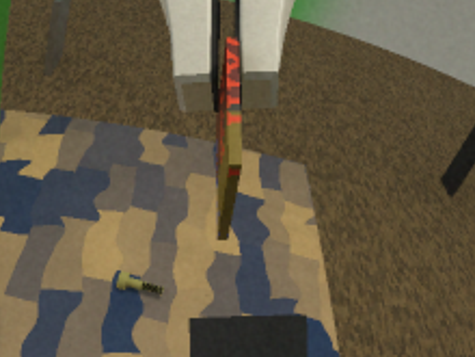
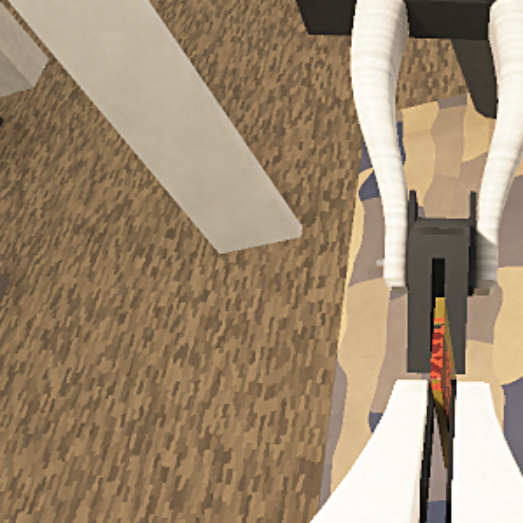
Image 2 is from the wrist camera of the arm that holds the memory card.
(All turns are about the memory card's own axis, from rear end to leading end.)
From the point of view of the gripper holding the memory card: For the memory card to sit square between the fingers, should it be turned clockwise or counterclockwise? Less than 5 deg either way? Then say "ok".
Clockwise
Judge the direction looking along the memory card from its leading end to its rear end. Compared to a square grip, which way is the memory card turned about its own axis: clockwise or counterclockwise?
Clockwise
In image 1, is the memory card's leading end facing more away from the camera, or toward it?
Toward
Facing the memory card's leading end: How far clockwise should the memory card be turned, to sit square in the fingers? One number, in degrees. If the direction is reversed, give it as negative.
-8
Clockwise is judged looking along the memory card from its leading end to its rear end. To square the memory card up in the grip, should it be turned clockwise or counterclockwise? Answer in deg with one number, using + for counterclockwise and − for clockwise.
8
